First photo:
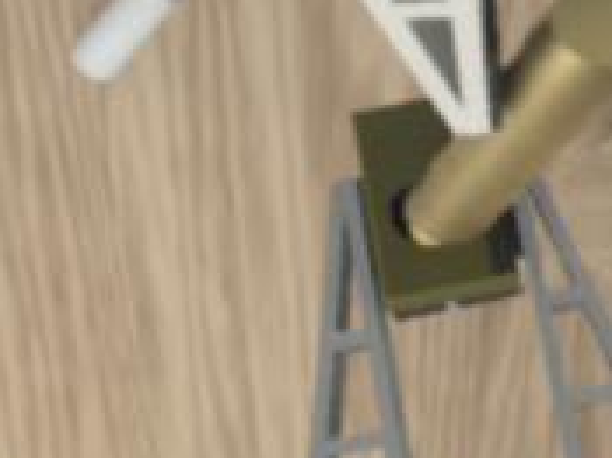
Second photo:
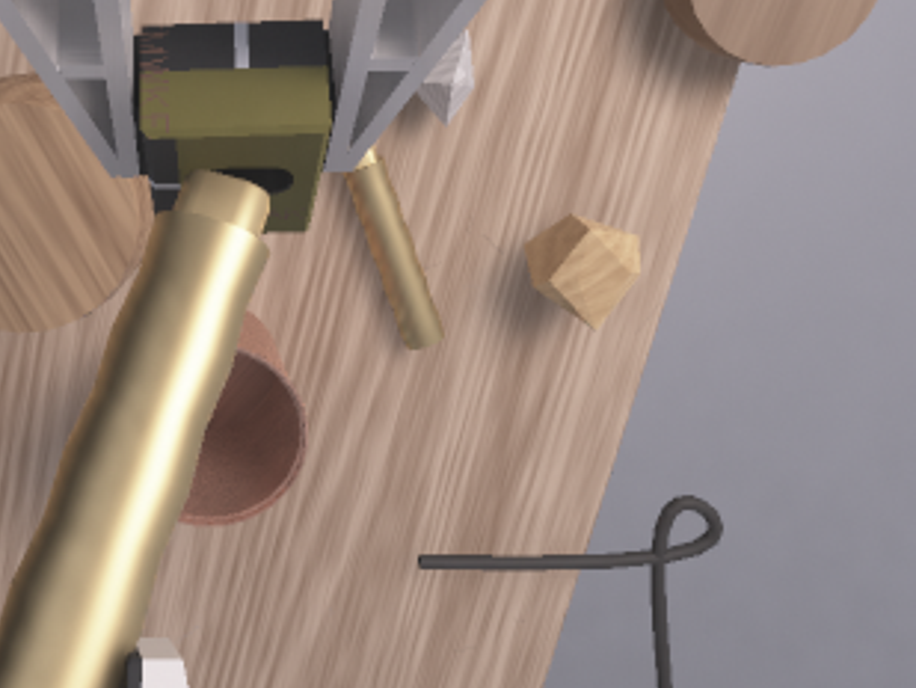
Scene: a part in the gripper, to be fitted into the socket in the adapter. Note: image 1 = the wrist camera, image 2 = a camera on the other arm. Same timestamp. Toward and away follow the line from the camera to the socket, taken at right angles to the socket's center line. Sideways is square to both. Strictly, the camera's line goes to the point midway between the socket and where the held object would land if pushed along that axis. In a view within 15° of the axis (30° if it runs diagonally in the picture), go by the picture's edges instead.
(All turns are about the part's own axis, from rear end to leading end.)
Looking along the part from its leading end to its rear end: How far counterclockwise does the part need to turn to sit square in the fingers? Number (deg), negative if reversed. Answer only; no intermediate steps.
14.4
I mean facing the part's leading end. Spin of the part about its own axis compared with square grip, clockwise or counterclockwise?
clockwise
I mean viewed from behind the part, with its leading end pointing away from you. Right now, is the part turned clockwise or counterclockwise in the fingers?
counterclockwise
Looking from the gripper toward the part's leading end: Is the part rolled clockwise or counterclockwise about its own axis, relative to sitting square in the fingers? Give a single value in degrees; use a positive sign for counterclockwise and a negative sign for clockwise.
14.4
